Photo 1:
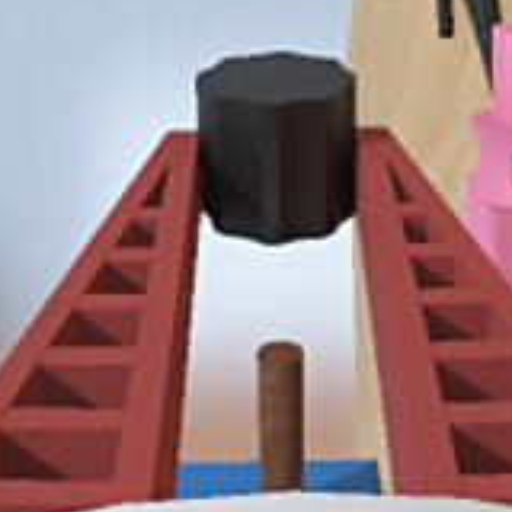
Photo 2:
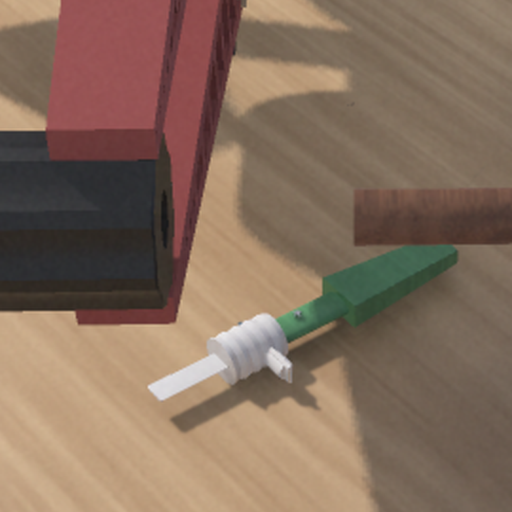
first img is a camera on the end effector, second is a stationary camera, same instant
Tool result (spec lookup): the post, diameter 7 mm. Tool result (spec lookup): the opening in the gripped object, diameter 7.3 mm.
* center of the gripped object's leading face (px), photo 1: (278, 212)
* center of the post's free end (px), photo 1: (280, 352)
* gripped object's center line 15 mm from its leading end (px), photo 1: (276, 110)
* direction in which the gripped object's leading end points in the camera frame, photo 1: [0.03, 0.92, 0.39]
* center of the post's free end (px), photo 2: (353, 217)
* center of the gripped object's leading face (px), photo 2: (164, 219)
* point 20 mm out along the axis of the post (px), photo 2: (186, 219)
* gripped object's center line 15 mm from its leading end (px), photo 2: (35, 221)
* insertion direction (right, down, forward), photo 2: [0.99, -0.01, 0.14]
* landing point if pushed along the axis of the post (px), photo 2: (353, 217)
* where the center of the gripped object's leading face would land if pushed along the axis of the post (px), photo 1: (280, 352)
